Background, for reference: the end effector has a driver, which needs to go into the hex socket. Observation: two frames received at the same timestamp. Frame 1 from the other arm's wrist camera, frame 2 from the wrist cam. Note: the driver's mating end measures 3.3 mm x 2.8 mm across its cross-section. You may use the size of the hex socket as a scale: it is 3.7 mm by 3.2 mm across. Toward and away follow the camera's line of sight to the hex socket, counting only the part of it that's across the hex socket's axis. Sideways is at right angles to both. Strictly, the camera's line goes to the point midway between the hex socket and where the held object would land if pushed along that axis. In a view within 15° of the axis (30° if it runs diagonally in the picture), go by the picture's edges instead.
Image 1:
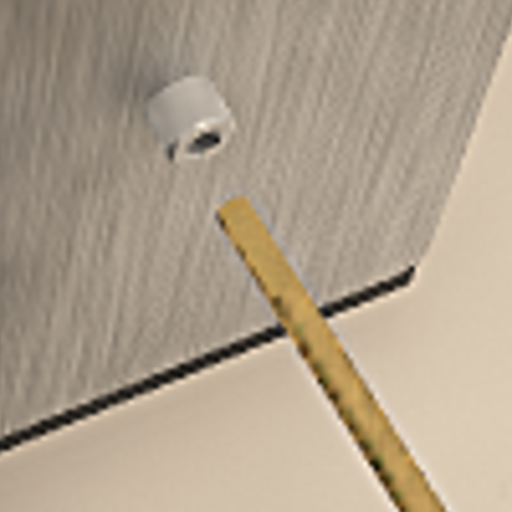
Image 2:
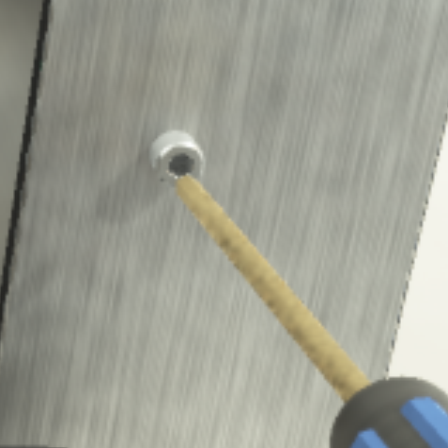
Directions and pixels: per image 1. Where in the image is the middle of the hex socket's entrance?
(203, 143)
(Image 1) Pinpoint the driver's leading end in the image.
(230, 207)
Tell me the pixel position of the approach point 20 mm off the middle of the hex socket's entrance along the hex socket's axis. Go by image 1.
(314, 334)
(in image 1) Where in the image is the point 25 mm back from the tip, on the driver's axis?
(377, 439)
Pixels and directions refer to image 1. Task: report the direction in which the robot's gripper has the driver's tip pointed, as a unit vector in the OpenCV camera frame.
[-0.44, -0.68, 0.59]
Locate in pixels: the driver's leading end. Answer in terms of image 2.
(185, 185)
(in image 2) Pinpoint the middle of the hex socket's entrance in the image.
(180, 165)
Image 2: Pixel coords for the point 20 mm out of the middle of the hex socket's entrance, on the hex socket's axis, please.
(213, 221)
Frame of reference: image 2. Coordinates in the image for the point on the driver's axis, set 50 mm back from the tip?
(286, 307)
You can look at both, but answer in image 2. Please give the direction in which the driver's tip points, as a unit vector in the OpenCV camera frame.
[-0.01, -0.30, 0.95]
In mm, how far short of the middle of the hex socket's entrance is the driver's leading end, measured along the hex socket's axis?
6.3 mm
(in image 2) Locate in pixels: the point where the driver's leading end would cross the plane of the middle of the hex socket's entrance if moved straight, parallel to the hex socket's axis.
(176, 169)
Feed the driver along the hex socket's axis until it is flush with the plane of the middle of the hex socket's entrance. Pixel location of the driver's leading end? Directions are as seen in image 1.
(197, 149)
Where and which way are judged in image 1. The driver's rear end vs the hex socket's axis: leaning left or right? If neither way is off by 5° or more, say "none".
none
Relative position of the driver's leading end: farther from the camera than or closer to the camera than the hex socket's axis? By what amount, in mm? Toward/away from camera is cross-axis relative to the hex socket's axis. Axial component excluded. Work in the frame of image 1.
Farther, 0.3 mm
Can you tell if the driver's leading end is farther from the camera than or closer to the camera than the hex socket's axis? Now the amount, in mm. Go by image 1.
Farther, 0.3 mm
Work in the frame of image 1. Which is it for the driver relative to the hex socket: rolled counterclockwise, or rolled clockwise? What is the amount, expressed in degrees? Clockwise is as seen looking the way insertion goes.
Can't tell exactly from this view: somewhere between 19° clockwise and 11° counterclockwise. A closer look or another angle would help.
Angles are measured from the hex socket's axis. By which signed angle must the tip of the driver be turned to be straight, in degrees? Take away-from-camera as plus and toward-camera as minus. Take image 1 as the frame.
-5°
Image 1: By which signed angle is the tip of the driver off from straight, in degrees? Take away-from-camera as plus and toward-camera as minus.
+5°
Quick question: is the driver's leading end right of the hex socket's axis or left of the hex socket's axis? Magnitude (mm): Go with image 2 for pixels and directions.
Left, 0.8 mm
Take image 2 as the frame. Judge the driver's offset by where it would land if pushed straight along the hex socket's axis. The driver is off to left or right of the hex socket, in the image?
Left
